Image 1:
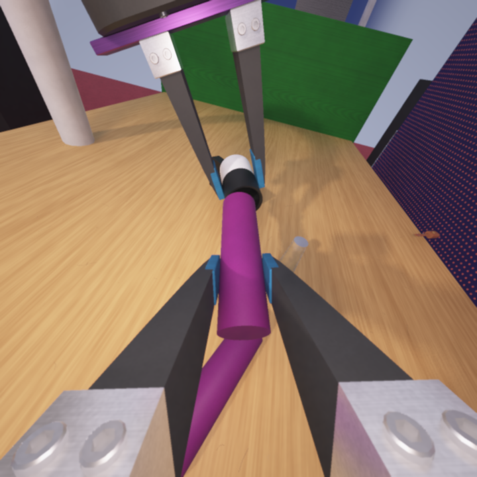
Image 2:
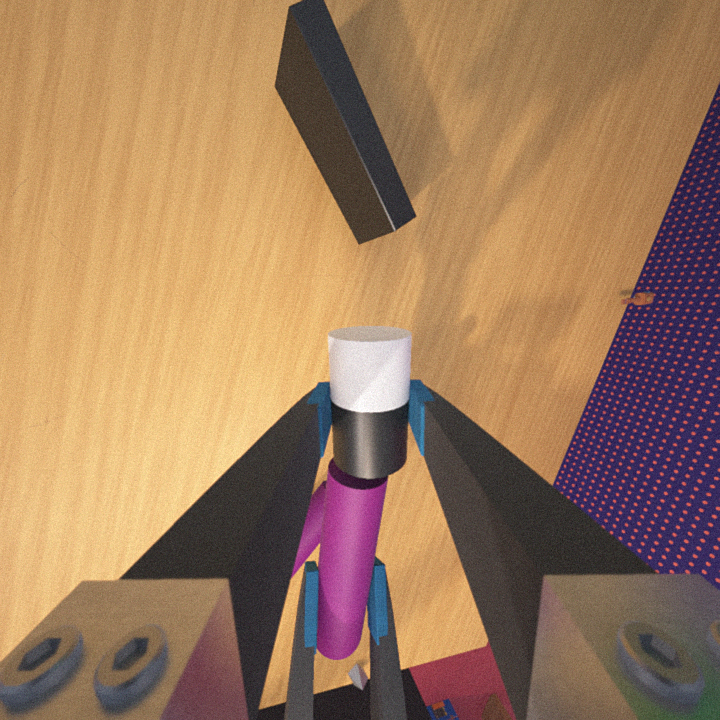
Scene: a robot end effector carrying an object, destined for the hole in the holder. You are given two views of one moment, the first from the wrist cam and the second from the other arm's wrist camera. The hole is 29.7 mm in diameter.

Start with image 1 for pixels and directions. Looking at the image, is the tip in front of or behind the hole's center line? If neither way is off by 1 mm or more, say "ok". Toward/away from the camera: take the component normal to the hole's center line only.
In front
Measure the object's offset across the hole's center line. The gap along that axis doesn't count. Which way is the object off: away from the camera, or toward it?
toward
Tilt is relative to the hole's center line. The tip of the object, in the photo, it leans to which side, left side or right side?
right
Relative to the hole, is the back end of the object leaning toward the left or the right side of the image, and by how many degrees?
Toward the left side, 8 degrees
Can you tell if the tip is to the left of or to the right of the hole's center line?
Left
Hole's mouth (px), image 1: [244, 202]
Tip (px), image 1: [239, 205]
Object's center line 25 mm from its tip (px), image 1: [239, 225]
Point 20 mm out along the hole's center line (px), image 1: [248, 216]
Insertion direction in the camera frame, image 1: [-0.15, -0.74, 0.65]
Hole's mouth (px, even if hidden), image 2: [369, 453]
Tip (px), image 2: [358, 468]
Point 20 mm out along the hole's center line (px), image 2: [370, 488]
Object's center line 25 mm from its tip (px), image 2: [352, 511]
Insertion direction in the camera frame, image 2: [-0.01, -0.96, -0.28]
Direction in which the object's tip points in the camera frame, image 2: [0.12, -0.96, -0.26]
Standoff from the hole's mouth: 6.0 mm
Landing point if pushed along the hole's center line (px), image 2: [358, 457]
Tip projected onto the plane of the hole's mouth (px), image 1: [237, 201]
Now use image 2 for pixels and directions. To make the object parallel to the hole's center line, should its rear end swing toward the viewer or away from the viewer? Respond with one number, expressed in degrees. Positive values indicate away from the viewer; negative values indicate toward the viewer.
+1
